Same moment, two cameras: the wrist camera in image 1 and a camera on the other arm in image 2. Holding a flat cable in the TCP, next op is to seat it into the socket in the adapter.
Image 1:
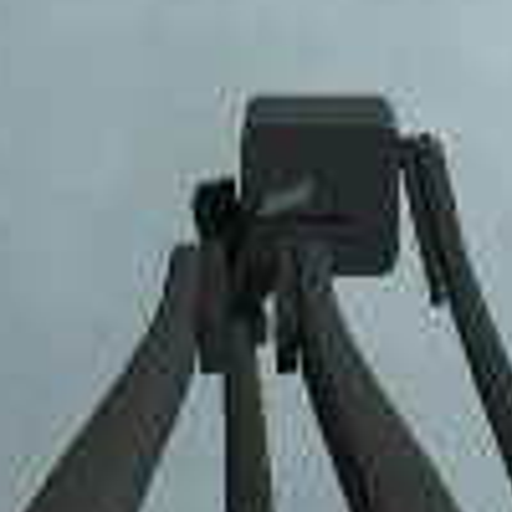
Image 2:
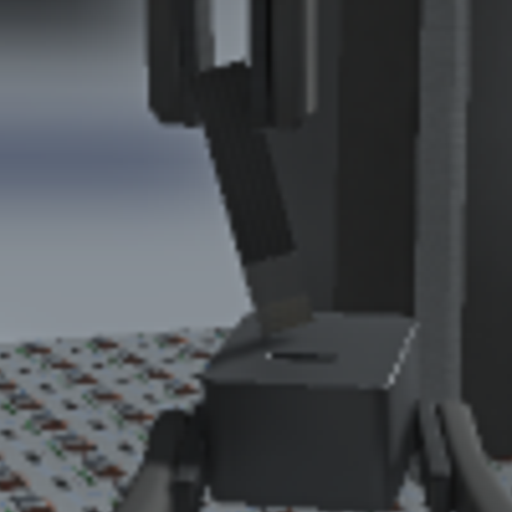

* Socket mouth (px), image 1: (317, 223)
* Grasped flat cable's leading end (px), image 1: (293, 180)
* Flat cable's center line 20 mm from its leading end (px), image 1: (266, 245)
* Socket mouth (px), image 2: (302, 357)
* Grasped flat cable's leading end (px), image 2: (287, 328)
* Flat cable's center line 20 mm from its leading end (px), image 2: (249, 186)
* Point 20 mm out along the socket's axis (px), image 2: (294, 201)
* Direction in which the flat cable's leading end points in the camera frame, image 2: [0.24, 0.93, 0.29]
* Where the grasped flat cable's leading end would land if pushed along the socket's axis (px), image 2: (288, 335)
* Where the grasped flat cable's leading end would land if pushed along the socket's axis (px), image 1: (293, 178)
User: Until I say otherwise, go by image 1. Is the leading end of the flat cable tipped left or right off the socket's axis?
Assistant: Right
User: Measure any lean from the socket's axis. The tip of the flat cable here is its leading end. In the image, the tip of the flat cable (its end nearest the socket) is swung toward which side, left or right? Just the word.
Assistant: right
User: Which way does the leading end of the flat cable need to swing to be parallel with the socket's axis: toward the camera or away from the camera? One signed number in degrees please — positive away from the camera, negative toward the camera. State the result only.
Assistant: 7
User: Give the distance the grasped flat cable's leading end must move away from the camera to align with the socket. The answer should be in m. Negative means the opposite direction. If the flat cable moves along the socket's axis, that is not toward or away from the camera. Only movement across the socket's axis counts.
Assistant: 0.0069
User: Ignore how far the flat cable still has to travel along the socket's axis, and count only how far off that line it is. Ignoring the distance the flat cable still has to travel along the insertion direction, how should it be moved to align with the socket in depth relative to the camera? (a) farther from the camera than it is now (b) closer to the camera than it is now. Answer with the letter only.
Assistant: a
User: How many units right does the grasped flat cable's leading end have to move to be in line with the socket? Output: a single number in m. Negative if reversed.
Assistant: 0.0036
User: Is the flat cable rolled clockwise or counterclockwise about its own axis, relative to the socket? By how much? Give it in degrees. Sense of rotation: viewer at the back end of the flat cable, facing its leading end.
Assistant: Counterclockwise, 22°
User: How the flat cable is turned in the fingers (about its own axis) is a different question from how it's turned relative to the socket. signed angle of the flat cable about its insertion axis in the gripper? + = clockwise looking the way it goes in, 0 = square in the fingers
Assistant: -23°
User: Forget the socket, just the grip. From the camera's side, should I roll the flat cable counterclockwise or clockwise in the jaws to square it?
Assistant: clockwise
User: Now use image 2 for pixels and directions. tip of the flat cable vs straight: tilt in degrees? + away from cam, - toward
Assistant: +4°
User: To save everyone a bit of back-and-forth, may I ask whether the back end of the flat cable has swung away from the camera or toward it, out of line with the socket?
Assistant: Toward
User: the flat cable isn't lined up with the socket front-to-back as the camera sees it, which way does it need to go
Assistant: forward, toward the camera
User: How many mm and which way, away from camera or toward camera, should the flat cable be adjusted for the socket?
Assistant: 7.6 mm toward the camera.
